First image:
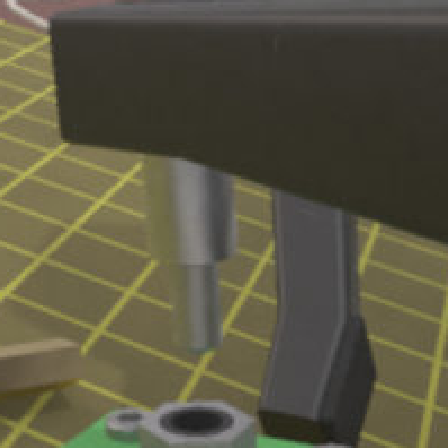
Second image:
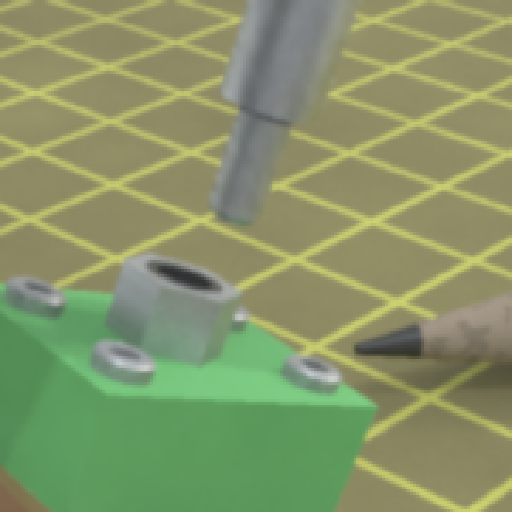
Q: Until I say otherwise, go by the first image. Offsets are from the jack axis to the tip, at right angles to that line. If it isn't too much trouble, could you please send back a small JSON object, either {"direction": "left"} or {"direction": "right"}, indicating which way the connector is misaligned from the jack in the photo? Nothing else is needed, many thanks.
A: {"direction": "right"}

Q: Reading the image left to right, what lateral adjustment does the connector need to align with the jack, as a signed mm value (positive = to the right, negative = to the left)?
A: -1 mm

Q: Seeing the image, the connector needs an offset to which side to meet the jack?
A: The left

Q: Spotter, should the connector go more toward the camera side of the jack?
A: Yes
